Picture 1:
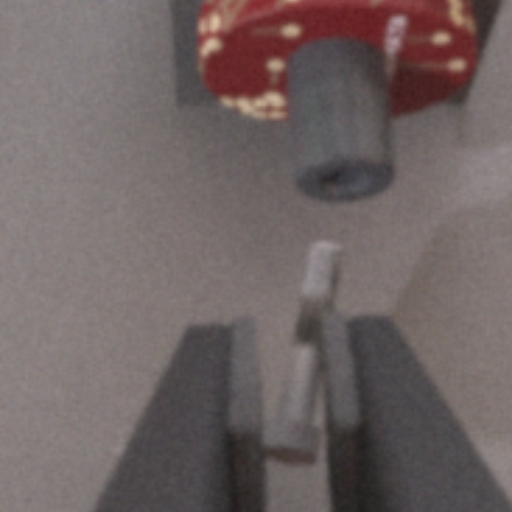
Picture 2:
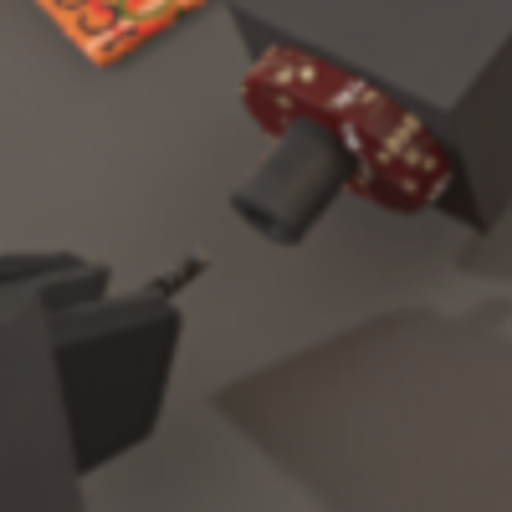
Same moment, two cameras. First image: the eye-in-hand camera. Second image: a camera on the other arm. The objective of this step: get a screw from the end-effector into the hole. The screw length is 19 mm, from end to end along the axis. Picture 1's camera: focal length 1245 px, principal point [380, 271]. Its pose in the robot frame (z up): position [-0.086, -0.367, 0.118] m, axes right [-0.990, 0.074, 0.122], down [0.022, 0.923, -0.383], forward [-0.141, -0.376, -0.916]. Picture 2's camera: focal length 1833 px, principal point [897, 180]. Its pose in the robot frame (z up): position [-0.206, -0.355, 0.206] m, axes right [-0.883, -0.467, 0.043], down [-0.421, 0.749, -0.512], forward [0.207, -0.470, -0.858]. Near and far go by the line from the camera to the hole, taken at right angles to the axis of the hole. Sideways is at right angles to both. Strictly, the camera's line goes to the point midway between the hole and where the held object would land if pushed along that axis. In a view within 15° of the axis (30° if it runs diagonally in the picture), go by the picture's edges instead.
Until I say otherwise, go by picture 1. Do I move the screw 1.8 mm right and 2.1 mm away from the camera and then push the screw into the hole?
Not yet. Tilt the screw's tail end 14 degrees right, pivoting on its leading end. Then make that move, and guide it straight in.
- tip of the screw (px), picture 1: [328, 249]
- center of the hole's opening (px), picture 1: [344, 182]
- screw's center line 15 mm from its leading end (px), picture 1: [295, 413]
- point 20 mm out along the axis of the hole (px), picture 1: [359, 393]
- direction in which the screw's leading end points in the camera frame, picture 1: [0.16, -0.91, 0.39]
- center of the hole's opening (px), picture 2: [262, 222]
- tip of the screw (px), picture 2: [202, 256]
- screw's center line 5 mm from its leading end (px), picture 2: [166, 285]
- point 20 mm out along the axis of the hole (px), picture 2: [149, 358]
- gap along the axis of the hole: 7.5 mm
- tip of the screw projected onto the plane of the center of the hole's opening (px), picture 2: [244, 207]
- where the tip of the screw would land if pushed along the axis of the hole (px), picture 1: [323, 173]
